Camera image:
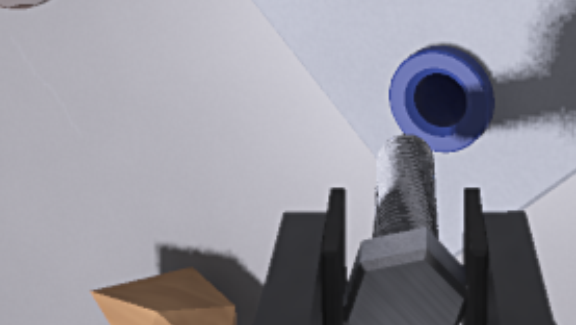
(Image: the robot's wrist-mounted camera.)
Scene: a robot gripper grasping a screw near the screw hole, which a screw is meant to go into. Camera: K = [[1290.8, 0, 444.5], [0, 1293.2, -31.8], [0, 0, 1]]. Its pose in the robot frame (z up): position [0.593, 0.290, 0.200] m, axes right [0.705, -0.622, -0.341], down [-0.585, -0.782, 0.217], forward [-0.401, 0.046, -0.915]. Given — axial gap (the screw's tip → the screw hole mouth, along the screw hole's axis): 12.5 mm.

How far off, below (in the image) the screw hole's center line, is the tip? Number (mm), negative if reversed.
4.2

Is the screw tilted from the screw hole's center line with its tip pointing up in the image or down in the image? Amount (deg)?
up, 1°

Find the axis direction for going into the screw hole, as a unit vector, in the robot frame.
[0.00, 0.00, -1.00]

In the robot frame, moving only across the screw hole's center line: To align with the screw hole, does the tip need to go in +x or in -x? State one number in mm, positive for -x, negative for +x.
-2.8
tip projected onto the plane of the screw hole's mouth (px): (437, 129)
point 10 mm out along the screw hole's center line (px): (412, 125)

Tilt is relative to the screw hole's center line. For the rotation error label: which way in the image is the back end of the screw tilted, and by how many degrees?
Right, 22°

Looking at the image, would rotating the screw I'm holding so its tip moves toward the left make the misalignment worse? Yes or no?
Yes
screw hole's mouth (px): (437, 102)
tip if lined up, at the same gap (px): (406, 131)

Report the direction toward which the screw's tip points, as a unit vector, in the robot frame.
[-0.27, 0.26, -0.93]

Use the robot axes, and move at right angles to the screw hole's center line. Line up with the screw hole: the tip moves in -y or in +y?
+y
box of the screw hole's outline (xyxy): [411, 75, 464, 129]
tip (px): (405, 159)
